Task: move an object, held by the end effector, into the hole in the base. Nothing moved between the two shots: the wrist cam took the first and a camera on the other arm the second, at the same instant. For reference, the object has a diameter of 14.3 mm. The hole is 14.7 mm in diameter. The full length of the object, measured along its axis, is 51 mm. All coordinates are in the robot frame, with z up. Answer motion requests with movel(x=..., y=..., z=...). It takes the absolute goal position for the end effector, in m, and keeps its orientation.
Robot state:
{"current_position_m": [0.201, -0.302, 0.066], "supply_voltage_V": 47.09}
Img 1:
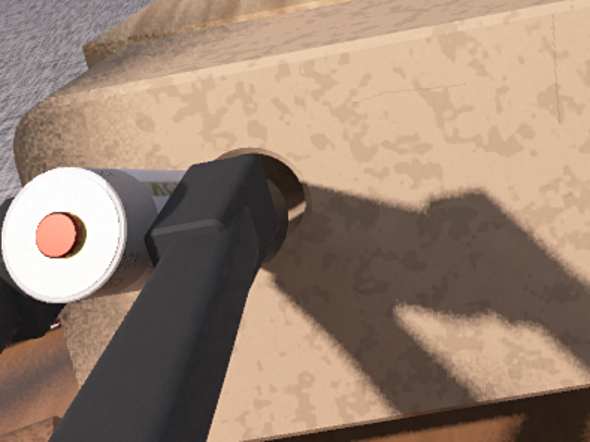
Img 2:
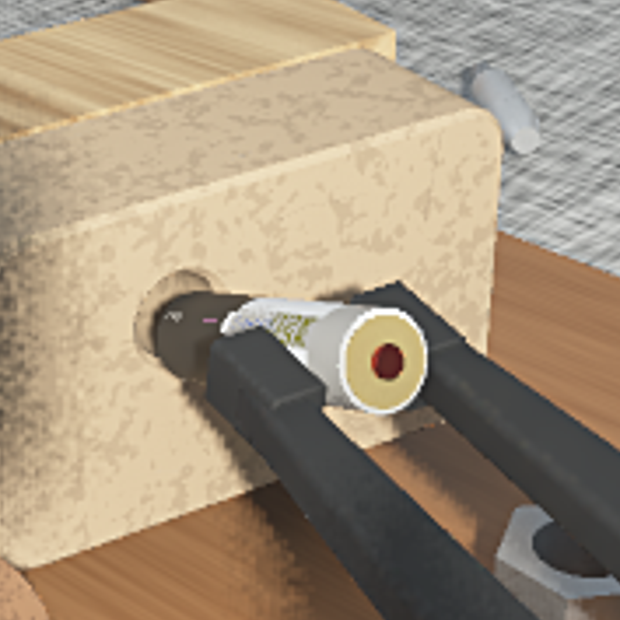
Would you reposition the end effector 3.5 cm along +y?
movel(x=0.201, y=-0.267, z=0.066)
